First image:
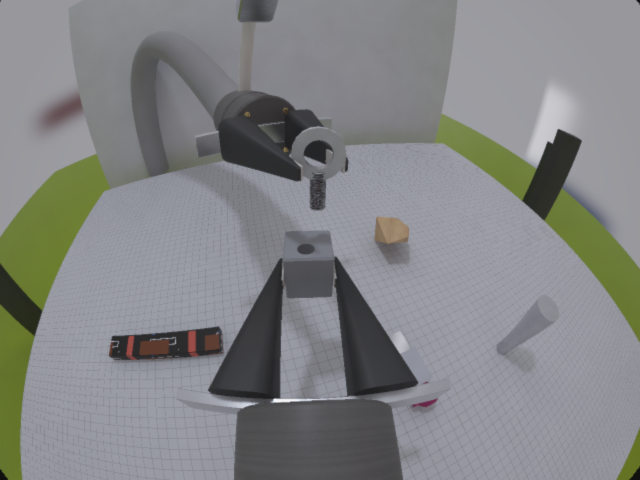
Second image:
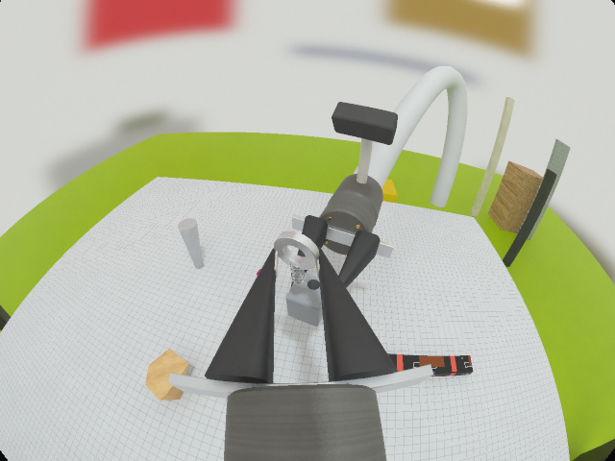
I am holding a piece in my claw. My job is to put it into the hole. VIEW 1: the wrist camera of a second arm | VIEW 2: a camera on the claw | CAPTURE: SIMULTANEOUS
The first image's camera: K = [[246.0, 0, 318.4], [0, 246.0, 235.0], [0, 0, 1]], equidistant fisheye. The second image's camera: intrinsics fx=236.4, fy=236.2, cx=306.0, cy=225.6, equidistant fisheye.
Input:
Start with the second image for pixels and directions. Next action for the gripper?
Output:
Shift the piece 12 mm right and 10 mm away from the camera. Then slide it straight in.
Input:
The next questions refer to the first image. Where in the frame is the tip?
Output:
x=317, y=207
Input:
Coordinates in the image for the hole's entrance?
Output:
x=305, y=249
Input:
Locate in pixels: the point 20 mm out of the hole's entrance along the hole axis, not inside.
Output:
x=304, y=221
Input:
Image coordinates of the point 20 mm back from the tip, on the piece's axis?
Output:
x=318, y=176
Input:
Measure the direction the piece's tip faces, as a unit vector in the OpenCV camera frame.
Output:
[-0.02, 0.84, 0.53]
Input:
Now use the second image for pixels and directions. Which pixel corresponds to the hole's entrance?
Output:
x=313, y=284
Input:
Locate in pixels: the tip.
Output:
x=298, y=279
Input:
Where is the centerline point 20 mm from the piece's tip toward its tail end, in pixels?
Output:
x=297, y=264
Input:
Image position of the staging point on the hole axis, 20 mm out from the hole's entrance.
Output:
x=314, y=270
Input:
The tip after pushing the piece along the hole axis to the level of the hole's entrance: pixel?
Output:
x=298, y=293
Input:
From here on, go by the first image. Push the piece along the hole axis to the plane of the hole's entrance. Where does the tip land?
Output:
x=317, y=235
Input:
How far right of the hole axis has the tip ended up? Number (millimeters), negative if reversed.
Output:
7
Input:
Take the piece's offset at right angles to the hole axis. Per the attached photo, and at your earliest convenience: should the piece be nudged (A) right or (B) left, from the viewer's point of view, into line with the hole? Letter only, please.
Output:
B
